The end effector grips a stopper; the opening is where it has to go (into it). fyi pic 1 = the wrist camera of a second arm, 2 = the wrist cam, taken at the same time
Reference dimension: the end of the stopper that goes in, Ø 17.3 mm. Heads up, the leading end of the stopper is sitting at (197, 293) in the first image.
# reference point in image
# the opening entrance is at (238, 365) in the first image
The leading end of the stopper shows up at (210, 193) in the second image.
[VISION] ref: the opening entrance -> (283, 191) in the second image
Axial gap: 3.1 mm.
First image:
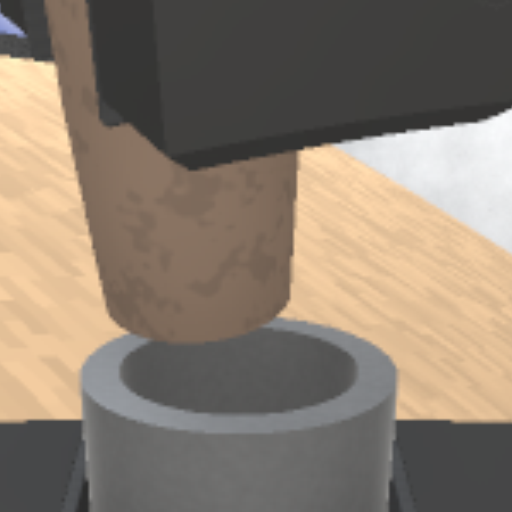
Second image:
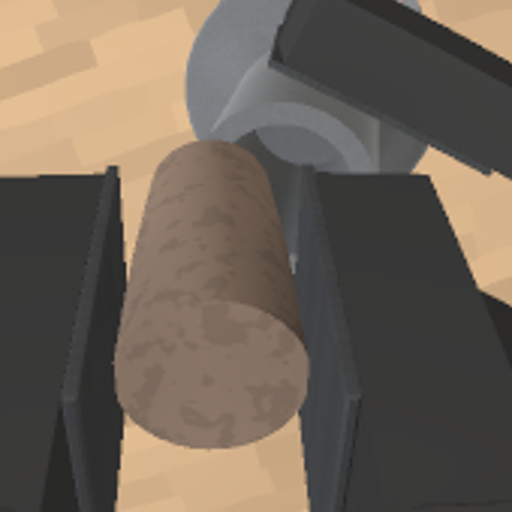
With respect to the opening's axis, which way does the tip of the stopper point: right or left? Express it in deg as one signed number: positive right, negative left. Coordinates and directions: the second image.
-12

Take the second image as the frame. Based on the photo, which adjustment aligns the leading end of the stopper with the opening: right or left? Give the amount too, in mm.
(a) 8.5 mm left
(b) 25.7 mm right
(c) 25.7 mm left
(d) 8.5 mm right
d

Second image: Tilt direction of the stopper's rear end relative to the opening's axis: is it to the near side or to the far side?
far side

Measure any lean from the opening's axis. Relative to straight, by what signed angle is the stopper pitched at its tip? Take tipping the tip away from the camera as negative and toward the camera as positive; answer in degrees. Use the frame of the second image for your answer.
+4°
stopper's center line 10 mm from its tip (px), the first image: (189, 181)
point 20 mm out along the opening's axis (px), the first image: (238, 97)
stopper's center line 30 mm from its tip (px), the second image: (211, 346)
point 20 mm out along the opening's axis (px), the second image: (263, 260)
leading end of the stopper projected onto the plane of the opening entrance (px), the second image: (214, 184)
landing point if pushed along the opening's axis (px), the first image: (198, 329)
